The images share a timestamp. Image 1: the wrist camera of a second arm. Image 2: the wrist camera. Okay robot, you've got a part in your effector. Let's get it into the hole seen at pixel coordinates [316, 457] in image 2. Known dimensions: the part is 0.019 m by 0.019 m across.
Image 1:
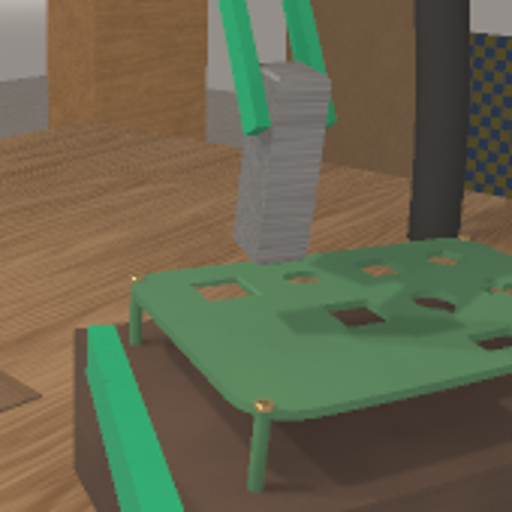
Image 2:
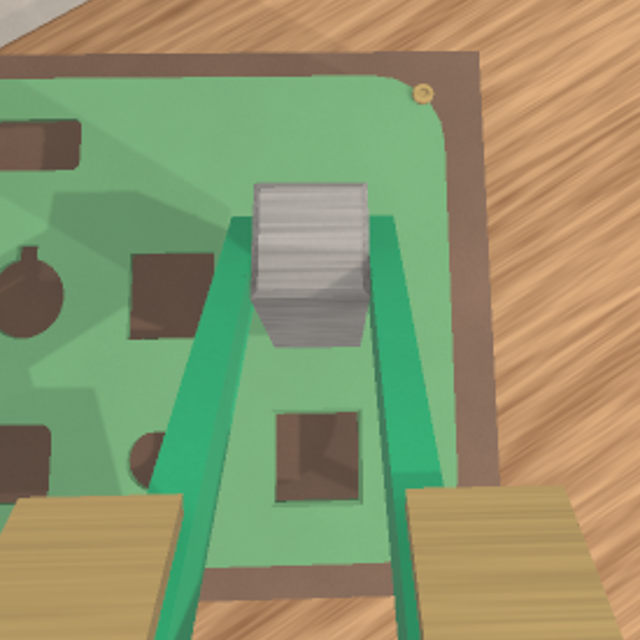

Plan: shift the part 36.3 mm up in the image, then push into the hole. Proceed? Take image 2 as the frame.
Not yet. That move goes the wrong way. Swing the part's rear end 9 degrees down in the image, pivoting on its tip. Move the part 36.3 mm down in the image. Then push it straight in.
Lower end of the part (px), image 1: (268, 251)
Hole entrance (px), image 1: (223, 287)
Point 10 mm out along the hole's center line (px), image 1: (224, 263)
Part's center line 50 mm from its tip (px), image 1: (286, 112)
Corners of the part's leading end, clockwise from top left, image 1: (236, 243), (278, 238), (300, 260), (257, 265)
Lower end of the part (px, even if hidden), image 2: (317, 305)
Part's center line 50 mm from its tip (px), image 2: (312, 256)
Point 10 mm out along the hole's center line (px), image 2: (315, 463)
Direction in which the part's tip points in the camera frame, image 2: [-0.04, 0.39, 0.92]
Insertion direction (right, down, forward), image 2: [-0.03, 0.24, 0.97]
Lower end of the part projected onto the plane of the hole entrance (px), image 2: (320, 306)
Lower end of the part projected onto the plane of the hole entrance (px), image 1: (263, 322)
